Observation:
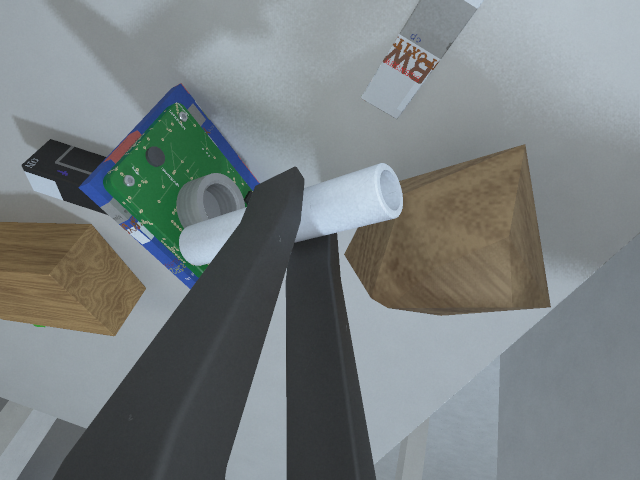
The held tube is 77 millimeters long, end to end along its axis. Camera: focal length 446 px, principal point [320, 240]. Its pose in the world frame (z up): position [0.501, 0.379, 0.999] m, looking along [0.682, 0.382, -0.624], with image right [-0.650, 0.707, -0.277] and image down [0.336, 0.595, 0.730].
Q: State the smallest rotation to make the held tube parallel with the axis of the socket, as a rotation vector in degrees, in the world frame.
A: [0, 0, -2]
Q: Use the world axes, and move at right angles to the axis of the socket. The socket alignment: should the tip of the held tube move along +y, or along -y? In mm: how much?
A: +y, 0.8 mm
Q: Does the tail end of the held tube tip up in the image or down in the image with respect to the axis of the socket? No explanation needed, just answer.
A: up
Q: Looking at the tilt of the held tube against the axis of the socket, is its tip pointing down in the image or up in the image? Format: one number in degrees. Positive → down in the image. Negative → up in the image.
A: +2
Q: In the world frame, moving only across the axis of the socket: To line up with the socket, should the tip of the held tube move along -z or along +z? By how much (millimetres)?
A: -z, 22.0 mm
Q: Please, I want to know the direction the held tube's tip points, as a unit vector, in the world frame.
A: [0.97, -0.23, 0.00]
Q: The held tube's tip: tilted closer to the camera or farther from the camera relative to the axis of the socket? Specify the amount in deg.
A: farther, 1 deg
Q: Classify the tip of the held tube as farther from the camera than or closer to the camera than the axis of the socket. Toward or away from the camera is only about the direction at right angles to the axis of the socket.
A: closer
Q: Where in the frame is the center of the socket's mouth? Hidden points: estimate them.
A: [222, 204]
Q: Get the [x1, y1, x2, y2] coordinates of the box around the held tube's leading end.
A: [178, 225, 212, 265]
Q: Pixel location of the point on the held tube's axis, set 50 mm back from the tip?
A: [306, 213]
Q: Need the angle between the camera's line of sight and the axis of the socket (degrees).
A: 46 deg
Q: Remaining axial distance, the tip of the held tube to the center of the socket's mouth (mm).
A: 0.5 mm
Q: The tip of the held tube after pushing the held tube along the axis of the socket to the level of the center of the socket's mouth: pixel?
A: [195, 245]
